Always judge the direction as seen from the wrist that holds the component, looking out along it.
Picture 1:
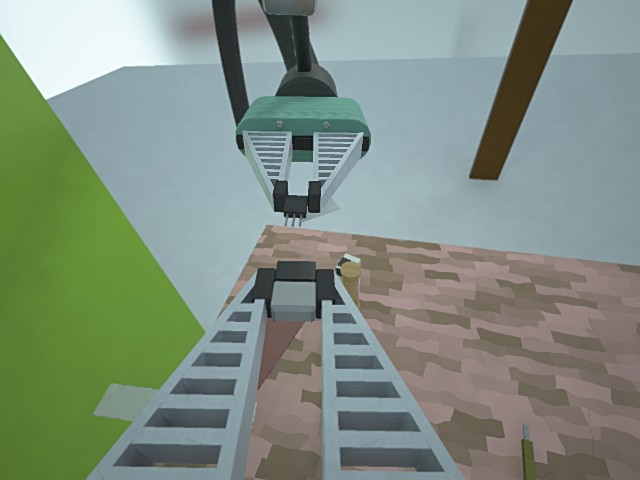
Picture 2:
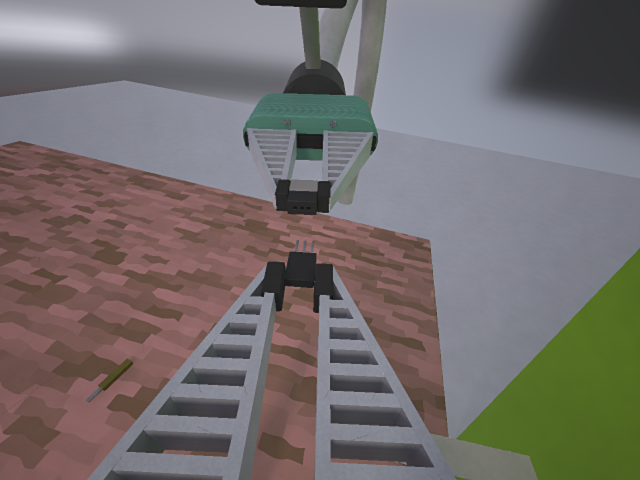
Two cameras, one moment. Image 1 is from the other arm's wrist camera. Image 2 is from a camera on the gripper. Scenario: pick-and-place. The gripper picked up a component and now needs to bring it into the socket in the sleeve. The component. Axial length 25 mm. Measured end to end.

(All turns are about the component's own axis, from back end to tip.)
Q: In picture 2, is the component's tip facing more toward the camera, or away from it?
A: Away
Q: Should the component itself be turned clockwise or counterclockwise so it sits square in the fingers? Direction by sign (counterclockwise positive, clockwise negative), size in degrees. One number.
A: 0
